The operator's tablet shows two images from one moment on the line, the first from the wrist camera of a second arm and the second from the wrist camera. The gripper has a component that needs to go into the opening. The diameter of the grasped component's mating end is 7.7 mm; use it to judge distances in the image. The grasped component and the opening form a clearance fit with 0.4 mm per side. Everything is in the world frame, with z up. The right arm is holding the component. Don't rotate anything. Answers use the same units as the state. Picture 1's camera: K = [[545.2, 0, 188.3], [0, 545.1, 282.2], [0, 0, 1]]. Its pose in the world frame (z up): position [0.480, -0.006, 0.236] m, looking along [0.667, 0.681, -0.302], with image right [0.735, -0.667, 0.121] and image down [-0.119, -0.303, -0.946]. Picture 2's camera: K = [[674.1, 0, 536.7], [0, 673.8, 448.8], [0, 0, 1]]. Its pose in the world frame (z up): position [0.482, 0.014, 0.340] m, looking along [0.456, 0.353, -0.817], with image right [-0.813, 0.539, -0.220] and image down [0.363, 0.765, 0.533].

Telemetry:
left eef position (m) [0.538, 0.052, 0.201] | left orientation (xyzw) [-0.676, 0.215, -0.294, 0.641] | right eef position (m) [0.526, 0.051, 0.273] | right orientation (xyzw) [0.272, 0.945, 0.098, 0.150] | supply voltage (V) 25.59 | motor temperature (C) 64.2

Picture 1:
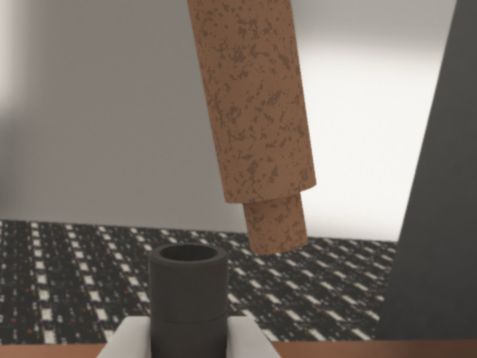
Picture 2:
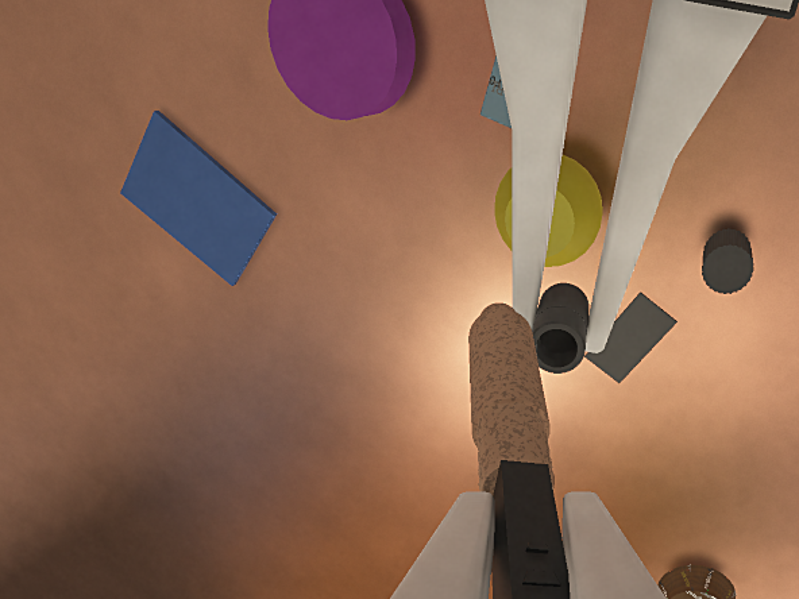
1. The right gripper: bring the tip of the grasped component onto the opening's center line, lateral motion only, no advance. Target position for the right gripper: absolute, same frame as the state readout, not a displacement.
[0.520, 0.063, 0.272]
